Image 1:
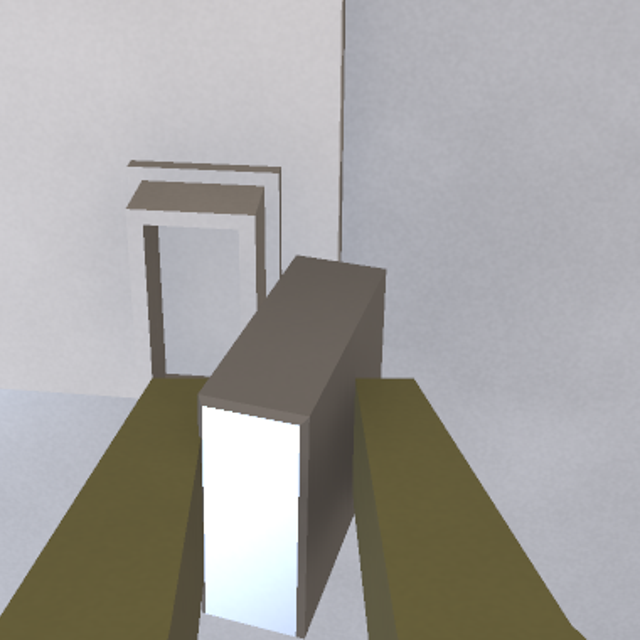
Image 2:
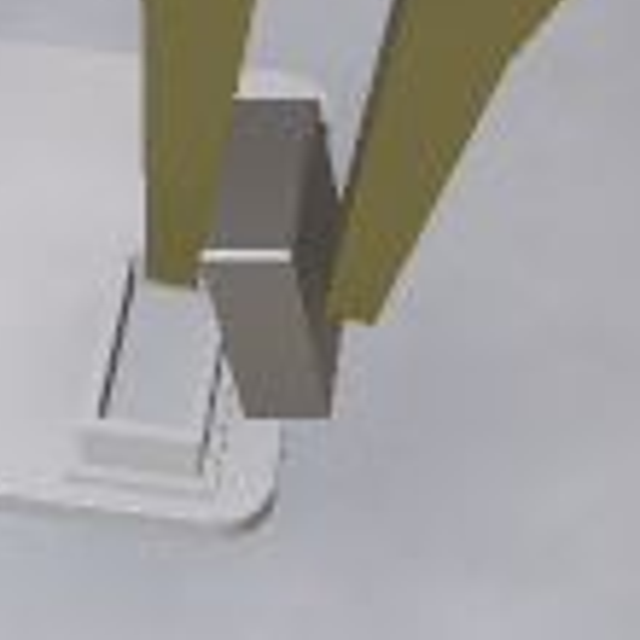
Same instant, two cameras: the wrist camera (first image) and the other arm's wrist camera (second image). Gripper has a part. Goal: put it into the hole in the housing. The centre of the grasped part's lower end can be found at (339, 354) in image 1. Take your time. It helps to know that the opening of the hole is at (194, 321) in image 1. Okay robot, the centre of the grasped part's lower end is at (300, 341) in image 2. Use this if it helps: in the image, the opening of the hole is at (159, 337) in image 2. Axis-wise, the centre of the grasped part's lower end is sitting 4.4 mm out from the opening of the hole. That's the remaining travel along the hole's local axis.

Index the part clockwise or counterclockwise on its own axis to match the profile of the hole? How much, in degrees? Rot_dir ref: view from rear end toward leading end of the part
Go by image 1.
0 degrees
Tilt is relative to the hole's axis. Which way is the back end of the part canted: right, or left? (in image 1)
It's canted left.
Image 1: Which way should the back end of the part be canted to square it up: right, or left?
It should be canted right.
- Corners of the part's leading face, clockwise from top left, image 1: (303, 258), (381, 270), (373, 446), (300, 432)
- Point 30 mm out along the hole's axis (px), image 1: (141, 467)
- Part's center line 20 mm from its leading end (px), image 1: (292, 443)
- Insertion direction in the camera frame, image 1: [0.12, -0.38, 0.92]
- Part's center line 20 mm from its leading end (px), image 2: (277, 246)
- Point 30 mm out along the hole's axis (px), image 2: (156, 203)
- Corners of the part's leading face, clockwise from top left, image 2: (277, 269), (346, 269), (325, 419), (251, 417)
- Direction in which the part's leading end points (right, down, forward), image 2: [0.17, 0.71, 0.68]
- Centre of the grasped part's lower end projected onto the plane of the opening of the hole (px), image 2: (299, 359)
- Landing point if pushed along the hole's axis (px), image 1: (341, 336)
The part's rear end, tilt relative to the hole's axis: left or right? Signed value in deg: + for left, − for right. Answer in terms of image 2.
11
